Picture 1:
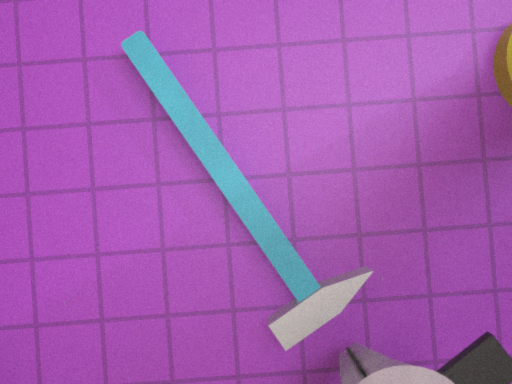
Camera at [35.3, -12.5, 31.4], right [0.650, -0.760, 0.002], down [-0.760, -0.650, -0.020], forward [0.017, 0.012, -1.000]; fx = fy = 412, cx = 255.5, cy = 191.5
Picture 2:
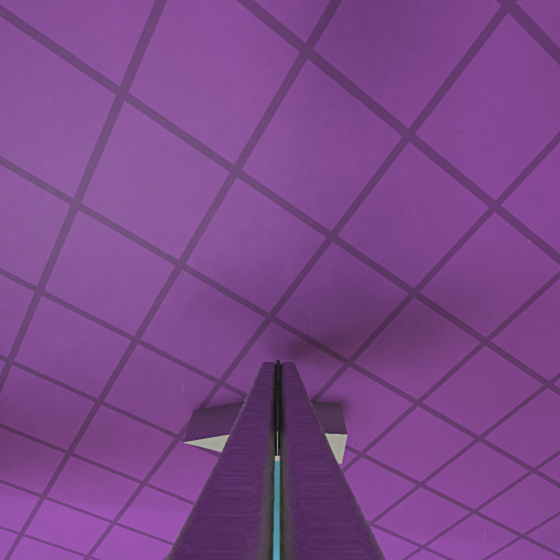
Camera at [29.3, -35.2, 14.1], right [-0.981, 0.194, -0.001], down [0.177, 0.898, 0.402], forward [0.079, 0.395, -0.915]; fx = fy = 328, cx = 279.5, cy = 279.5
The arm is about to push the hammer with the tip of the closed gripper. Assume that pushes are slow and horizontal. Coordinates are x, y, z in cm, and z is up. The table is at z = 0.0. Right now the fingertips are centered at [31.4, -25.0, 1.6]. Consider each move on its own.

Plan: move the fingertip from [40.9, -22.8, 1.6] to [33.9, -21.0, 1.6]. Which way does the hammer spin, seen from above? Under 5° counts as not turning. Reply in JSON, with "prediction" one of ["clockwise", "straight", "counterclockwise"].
{"prediction": "clockwise"}

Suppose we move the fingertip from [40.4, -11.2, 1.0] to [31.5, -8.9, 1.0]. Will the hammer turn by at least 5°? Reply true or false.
true

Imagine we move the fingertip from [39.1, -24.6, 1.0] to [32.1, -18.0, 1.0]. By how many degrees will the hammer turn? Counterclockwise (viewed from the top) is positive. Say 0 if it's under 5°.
25

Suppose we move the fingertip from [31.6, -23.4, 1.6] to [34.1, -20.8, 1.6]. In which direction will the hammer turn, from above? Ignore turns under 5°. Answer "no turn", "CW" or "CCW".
CCW

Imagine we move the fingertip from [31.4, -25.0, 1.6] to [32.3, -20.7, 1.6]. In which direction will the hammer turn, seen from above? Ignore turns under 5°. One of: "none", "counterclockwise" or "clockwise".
none

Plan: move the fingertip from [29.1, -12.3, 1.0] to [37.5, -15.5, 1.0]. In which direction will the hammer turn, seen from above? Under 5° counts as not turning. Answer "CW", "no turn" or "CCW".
CW

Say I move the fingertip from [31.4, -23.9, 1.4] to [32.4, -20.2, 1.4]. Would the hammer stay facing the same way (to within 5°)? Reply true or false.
true

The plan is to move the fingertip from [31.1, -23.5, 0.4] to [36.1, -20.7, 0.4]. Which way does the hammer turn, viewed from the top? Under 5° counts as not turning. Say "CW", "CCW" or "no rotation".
CCW

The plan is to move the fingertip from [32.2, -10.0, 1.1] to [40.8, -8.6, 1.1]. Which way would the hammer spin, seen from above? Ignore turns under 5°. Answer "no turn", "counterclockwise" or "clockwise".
clockwise

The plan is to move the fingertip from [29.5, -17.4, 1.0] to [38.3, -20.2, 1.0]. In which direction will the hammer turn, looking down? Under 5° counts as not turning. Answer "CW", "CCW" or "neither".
CW

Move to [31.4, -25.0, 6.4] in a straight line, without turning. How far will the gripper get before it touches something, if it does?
All the way
